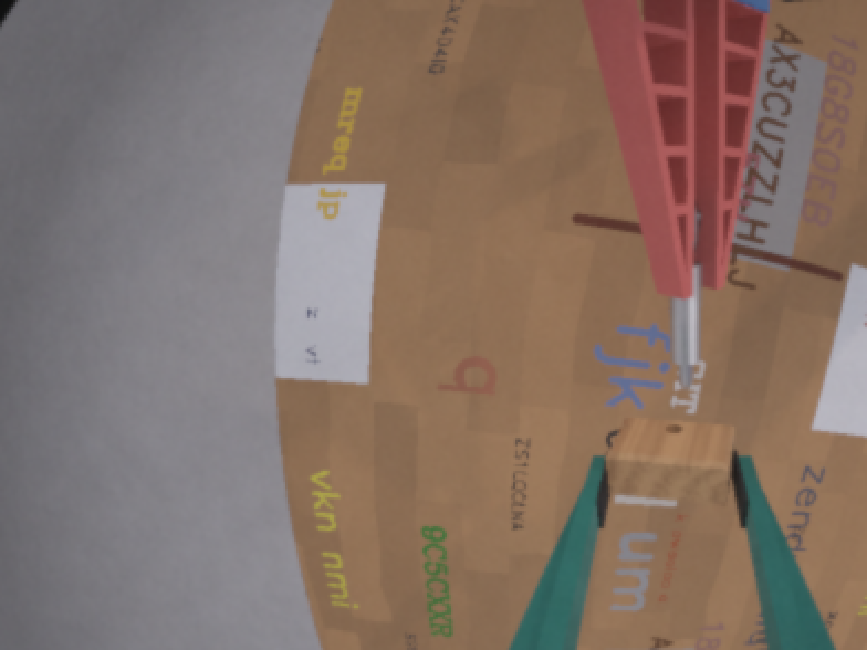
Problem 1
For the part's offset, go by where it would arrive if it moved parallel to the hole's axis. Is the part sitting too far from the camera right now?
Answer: No
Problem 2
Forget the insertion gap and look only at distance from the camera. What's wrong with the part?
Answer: Too close to the camera.
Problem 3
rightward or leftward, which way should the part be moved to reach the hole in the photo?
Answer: leftward
